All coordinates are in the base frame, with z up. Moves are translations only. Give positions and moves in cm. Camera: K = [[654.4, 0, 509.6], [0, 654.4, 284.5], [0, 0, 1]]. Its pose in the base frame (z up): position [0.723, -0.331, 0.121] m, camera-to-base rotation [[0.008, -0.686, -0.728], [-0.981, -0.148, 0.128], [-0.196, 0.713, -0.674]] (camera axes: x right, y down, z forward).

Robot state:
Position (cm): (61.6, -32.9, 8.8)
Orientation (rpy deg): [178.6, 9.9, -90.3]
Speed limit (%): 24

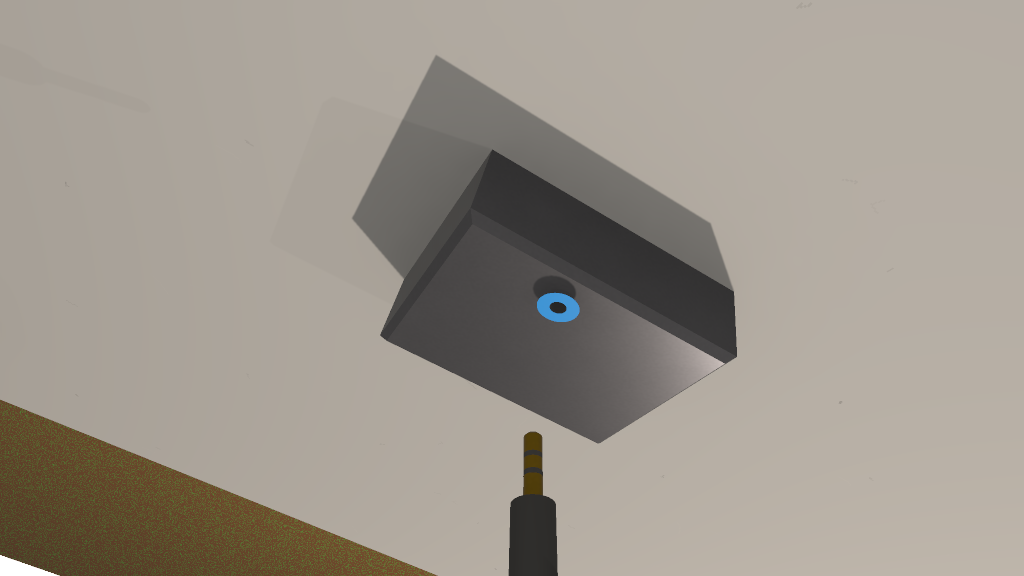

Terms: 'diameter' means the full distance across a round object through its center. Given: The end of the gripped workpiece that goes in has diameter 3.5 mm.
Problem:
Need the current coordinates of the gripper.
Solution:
(61.6, -32.9, 8.8)

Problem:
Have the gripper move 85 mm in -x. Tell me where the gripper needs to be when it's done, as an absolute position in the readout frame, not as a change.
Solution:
(53.1, -32.9, 8.8)
